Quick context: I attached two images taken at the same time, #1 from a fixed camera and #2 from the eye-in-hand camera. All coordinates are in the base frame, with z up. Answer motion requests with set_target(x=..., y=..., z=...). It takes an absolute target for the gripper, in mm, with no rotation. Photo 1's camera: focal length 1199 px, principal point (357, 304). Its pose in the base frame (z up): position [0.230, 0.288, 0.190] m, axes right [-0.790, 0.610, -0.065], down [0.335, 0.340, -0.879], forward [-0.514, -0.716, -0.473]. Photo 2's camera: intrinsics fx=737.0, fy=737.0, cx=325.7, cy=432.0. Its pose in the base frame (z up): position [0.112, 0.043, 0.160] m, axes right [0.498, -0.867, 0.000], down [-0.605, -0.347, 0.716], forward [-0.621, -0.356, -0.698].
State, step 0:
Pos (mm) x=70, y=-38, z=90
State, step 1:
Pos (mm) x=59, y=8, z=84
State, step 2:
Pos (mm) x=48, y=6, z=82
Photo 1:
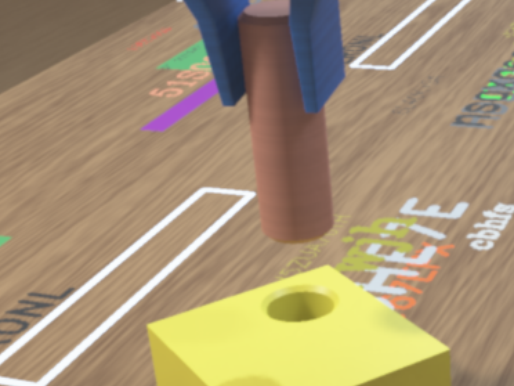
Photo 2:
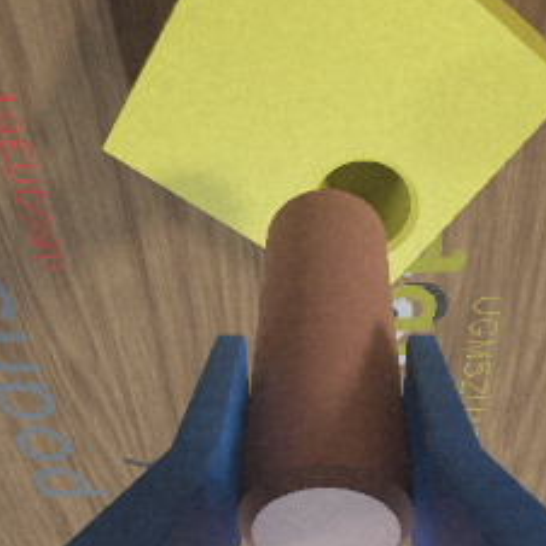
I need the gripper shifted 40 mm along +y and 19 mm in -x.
set_target(x=29, y=46, z=82)
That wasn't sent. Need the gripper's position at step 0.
x=70, y=-38, z=90
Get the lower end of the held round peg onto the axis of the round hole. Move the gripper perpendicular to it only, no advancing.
set_target(x=41, y=-7, z=82)
